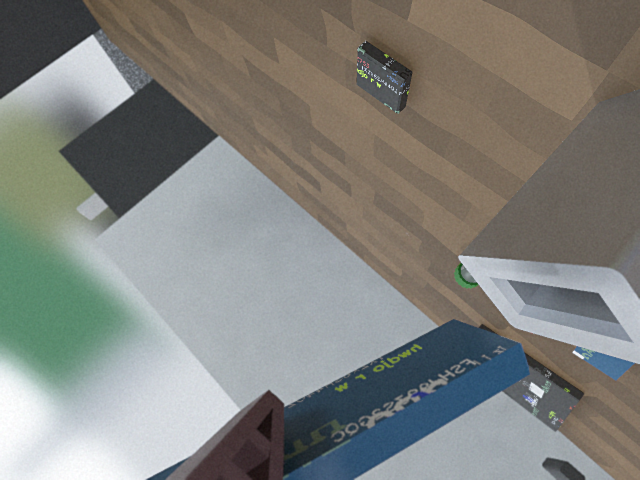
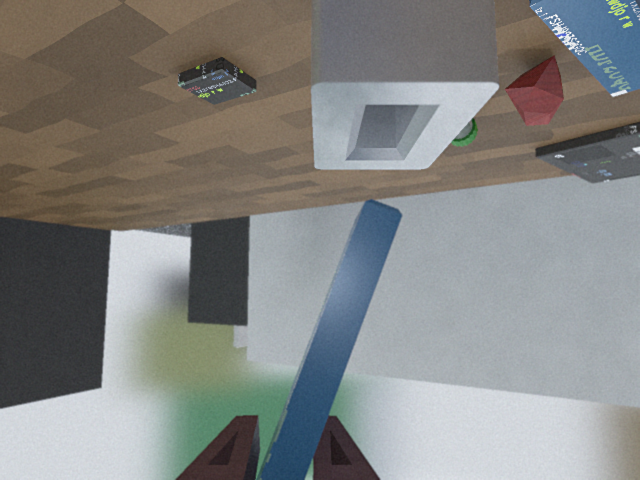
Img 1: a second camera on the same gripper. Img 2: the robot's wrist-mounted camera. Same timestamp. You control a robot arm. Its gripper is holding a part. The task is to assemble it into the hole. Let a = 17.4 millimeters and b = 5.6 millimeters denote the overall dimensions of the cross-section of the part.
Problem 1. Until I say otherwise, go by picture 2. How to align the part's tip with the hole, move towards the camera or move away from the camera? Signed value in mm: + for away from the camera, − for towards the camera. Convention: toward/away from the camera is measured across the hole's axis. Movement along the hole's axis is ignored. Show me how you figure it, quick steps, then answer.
Picture 2: tip at (377, 212), hole at (384, 137)
Picture 1: tip at (491, 341), hole at (551, 305)
Let g be the gap along the axis, d the offset away from picture 2's camera, and s the offset to the right in picture 2
s ≈ -1.3 mm
In picture 2 it looks 11.8 mm out along the axis: 0.94 g + 0.35 d = 11.8
In picture 1 it looks -3.8 mm across the axis (right is positive): -0.55 d + 0.83 s = -3.8
Solving: g = 10.7 mm, d = 4.9 mm
=> -4.9
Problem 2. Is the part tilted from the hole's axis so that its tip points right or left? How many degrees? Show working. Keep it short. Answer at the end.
Tip at (377, 212)
30 mm back along its center line: (310, 391)
If it were straight, that would be at (380, 405)
The difference has a component of 69.7 px left
At about 6.48 px/mm, that's 69.7 / 6.48 = 10.8 mm
Its back end leans asin(10.8 / 30) = 21° that way, so its tip points right
=> Right, 21 degrees
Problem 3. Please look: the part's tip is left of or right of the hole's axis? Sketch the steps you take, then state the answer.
Tip at (377, 212), hole at (384, 137)
Gap along the axis ≈ 10.7 mm
Pushed straight in, it lands at (376, 149)
Its miss has a component of 8.0 px left
Scale that way ≈ 6.38 px/mm
Offset = 8.0 / 6.38 = 1.3 mm
=> Left
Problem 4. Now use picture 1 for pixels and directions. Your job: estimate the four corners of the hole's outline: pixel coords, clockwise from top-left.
(500, 284), (593, 299), (617, 332), (520, 310)
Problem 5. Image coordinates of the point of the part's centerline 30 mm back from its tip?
(343, 423)
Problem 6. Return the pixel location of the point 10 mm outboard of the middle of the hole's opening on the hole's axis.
(517, 348)
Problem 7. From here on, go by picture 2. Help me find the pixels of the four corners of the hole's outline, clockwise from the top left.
(367, 110), (423, 110), (396, 157), (355, 157)
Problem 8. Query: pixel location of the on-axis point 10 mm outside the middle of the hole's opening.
(385, 201)
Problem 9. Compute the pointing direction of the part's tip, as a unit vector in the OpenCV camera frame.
[0.36, -0.93, 0.09]
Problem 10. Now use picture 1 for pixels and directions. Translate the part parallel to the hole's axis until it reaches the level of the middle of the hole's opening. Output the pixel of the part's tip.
(526, 298)
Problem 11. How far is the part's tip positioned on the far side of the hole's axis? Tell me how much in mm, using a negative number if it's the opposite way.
3.6
